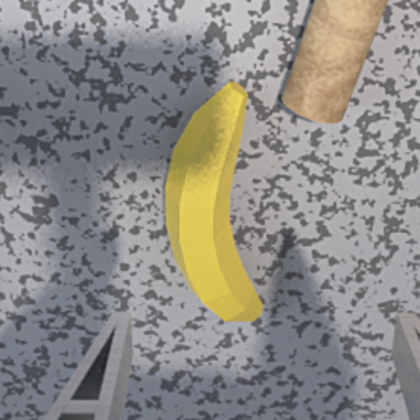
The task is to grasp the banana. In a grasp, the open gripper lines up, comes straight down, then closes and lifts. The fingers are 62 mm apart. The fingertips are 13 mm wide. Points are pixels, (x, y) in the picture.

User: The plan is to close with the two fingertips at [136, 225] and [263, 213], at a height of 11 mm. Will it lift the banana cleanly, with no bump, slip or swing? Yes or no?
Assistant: Yes
